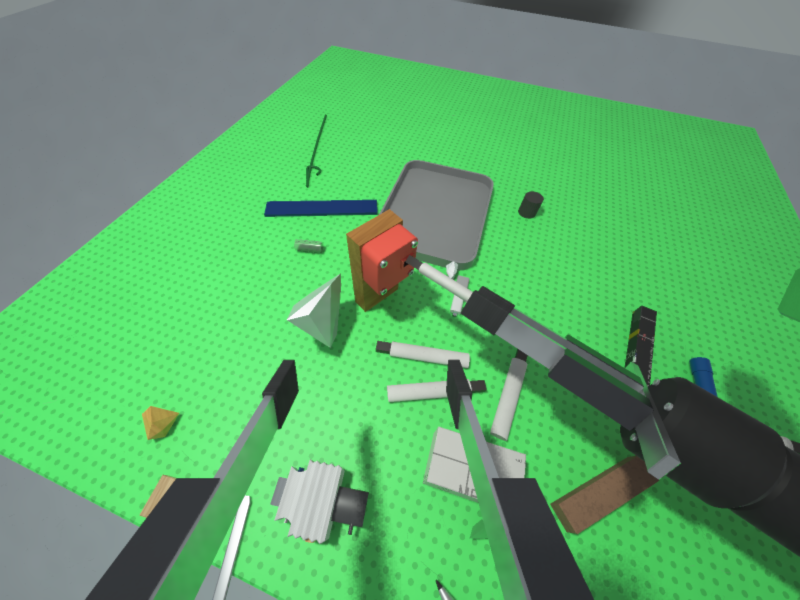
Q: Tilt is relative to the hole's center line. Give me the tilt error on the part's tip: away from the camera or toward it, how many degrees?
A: Toward the camera, 4.7°
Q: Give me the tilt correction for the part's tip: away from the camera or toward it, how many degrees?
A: Away from the camera, 4.7°
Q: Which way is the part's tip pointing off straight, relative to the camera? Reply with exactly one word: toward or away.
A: toward
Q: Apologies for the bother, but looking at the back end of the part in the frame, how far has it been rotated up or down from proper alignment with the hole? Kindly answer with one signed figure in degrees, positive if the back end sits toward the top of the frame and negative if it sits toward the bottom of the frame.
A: +8.2°
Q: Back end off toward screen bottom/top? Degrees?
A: Toward screen top, 8.2°
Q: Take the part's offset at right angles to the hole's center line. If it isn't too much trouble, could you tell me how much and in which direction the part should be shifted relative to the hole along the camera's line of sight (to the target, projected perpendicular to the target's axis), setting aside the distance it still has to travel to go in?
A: 4 mm away from the camera
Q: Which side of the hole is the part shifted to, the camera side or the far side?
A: The camera side, 4 mm.
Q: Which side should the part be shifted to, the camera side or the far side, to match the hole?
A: The far side, 4 mm.
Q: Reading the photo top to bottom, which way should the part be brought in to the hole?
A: Toward the bottom
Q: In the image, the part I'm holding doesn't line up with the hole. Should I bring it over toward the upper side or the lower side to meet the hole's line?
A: lower
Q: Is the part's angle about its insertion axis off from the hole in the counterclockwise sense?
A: No.
